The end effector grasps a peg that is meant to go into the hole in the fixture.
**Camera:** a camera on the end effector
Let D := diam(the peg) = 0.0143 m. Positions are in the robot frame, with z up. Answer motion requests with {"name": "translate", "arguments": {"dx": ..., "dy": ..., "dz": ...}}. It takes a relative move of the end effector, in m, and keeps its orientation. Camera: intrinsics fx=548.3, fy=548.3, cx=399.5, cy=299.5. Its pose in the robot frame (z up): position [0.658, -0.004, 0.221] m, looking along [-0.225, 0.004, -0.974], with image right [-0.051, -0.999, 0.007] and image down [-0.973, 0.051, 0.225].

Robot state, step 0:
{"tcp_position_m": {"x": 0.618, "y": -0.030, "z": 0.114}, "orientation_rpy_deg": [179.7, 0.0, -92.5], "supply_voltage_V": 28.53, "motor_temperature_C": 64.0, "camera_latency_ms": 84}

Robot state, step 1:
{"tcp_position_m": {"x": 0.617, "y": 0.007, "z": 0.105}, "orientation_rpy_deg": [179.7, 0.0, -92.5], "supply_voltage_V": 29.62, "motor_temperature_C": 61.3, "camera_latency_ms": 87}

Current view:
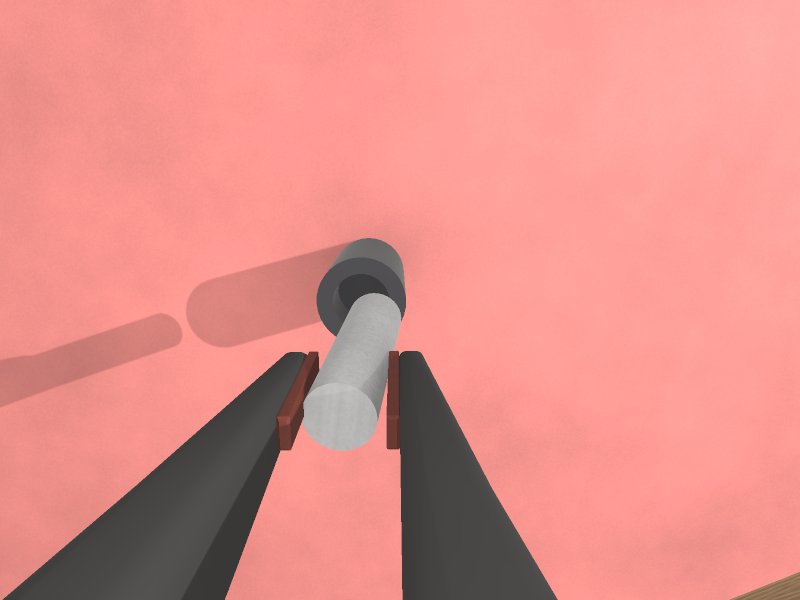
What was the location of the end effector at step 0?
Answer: {"x": 0.618, "y": -0.030, "z": 0.114}
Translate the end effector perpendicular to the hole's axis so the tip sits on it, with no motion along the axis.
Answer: {"name": "translate", "arguments": {"dx": -0.001, "dy": 0.005, "dz": 0.000}}
